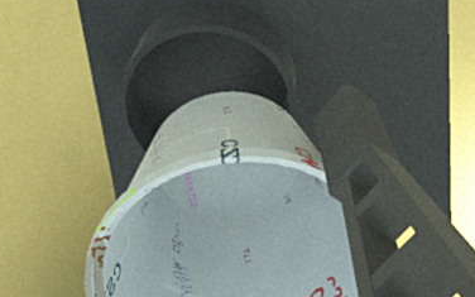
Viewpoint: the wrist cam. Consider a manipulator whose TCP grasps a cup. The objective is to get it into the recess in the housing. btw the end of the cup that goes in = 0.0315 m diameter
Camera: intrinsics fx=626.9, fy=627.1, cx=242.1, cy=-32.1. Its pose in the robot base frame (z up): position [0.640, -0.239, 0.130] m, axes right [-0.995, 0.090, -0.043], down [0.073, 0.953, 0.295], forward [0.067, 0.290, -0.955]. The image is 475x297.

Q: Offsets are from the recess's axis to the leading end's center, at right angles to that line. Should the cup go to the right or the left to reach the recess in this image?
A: The left

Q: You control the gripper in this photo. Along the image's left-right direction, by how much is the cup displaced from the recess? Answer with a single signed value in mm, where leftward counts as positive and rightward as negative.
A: -6.0 mm

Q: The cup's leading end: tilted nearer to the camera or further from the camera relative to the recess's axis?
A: nearer

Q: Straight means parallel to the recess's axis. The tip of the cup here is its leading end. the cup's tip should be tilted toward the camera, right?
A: no

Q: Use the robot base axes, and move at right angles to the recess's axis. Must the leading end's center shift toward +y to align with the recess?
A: no

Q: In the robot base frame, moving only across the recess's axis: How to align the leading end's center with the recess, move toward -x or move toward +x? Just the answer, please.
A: +x

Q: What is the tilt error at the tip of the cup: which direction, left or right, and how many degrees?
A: Left, 8°

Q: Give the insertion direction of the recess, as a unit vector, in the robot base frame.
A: [0.00, 0.00, -1.00]

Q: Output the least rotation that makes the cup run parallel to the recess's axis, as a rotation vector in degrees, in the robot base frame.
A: [5, 7, 0]

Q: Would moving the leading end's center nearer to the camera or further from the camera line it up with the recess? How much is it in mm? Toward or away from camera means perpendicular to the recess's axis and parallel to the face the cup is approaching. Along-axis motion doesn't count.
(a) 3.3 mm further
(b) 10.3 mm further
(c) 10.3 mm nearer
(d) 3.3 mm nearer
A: d

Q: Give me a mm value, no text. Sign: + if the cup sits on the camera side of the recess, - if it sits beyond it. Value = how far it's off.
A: -3.3
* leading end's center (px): [228, 158]
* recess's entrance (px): [207, 108]
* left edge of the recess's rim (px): [125, 96]
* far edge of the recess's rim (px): [197, 178]
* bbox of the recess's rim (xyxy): [125, 31, 290, 179]
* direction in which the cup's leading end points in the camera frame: [-0.08, -0.36, 0.93]
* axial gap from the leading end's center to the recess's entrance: 12.6 mm
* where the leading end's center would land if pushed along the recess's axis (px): [231, 125]
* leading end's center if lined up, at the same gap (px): [201, 140]
